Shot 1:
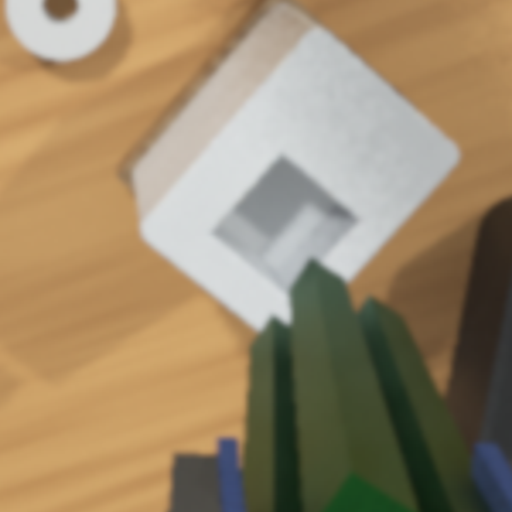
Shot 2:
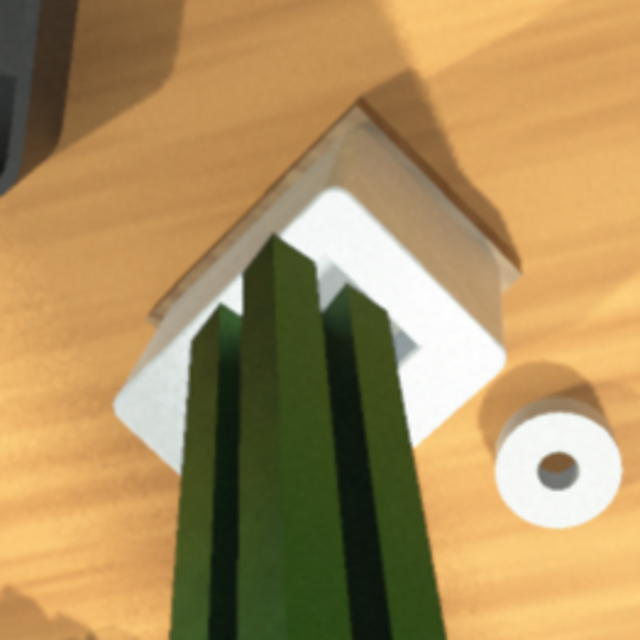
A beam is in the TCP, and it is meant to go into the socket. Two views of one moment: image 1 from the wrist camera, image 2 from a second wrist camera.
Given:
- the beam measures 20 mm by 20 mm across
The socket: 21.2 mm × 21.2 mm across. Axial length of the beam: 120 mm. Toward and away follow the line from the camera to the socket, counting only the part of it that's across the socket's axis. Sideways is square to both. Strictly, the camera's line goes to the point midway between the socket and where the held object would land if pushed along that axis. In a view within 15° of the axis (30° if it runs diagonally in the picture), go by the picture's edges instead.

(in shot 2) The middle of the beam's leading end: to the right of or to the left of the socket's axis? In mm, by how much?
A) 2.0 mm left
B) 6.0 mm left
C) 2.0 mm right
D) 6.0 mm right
B

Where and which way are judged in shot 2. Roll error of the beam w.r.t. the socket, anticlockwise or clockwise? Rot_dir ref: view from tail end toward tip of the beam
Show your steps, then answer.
Across its tip, its midline runs from (230,287) to (345,362)
Matched to the socket, that would run from (237,280) to (339,368)
So it's rolled about 8° anticlockwise
Answer: anticlockwise

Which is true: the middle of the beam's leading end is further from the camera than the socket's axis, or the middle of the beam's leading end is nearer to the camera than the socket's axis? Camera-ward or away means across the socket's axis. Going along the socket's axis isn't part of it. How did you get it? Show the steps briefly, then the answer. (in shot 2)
Shot 2: tip at (289,325), socket at (325,344)
Shot 1: tip at (326,331), socket at (285,228)
Let g be the gap along the axis, d the offset away from shot 2's camera, and s the offset to the right in shot 2
s ≈ -6.0 mm
In shot 2 it looks -1.3 mm out along the axis: 0.32 g + 0.95 d + 0.04 s = -1.3
In shot 1 it looks 19.9 mm out along the axis: 0.3 g - 0.72 d - 0.63 s = 19.9
Solving: g = 28.2 mm, d = -10.6 mm
Answer: nearer

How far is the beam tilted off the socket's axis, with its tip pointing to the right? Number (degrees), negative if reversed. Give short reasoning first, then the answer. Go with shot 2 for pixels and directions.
Tip at (289,325)
50 mm back along its center line: (298,510)
If it were straight, that would be at (242,457)
The difference has a component of 69.3 px to the right
At about 8.82 px/mm, that's 69.3 / 8.82 = 7.9 mm
Its tail end leans asin(7.9 / 50) = 9° that way, so its tip points to the left
Answer: -9

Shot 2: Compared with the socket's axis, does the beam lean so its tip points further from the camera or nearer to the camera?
nearer
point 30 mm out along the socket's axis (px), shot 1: (310,272)
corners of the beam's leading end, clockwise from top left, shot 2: (273,232), (388,310), (304,412), (190,340)
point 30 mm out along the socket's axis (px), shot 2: (307,409)
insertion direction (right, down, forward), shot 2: [0.11, -0.40, 0.91]
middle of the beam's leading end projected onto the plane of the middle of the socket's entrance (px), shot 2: (307,271)
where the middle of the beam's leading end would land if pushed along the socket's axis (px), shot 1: (301,283)
